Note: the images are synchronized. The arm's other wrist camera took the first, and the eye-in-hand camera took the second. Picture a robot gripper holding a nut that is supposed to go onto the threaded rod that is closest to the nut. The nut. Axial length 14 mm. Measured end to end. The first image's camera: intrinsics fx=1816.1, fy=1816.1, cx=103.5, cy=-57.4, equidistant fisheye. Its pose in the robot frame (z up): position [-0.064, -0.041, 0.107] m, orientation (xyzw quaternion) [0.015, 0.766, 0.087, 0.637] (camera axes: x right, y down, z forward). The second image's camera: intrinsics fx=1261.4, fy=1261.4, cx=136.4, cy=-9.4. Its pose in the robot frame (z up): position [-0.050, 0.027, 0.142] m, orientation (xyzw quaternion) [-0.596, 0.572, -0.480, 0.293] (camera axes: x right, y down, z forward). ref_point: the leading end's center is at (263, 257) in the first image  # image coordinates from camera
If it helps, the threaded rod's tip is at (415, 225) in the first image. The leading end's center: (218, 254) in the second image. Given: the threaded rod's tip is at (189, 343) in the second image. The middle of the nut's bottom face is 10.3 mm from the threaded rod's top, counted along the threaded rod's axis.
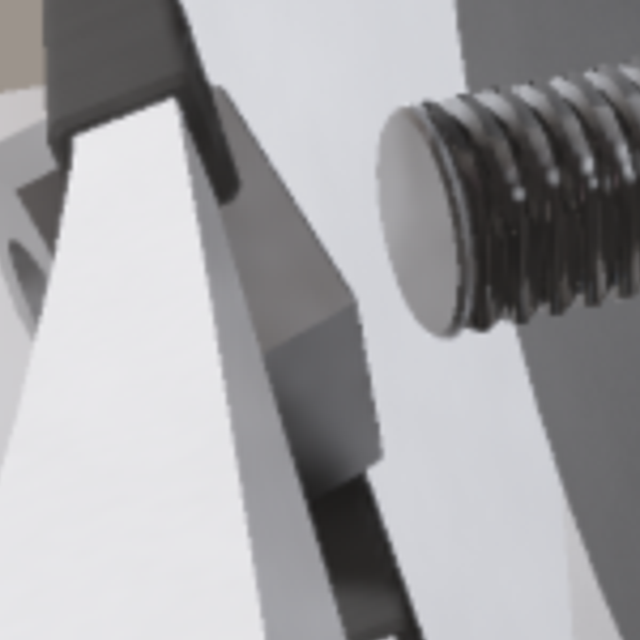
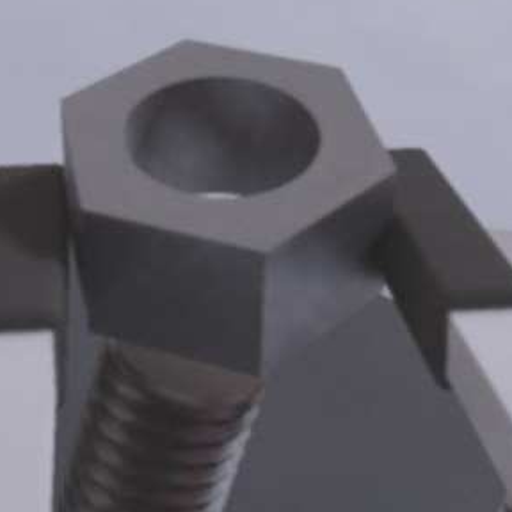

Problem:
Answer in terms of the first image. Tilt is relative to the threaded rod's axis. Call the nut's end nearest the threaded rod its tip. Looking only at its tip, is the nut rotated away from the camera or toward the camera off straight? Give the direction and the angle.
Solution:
Away from the camera, 2°
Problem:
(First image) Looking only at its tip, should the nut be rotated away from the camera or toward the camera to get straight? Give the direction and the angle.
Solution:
Toward the camera, 2°
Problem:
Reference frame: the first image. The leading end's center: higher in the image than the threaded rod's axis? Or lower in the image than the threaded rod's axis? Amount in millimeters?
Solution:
0 mm
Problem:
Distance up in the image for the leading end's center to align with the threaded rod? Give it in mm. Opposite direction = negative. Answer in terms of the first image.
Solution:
0
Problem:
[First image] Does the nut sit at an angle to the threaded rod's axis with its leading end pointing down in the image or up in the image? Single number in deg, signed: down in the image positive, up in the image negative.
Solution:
-17
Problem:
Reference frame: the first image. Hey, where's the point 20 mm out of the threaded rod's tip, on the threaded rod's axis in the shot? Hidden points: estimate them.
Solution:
(112, 284)
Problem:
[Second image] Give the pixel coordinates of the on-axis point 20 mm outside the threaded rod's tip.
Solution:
(247, 160)
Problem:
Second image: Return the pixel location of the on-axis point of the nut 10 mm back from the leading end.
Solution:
(220, 166)
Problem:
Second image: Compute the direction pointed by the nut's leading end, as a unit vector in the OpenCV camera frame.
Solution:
[0.02, 0.86, 0.51]
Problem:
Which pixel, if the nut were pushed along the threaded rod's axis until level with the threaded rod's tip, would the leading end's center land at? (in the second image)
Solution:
(189, 346)
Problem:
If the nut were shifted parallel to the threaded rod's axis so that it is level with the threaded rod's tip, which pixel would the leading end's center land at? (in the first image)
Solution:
(416, 226)
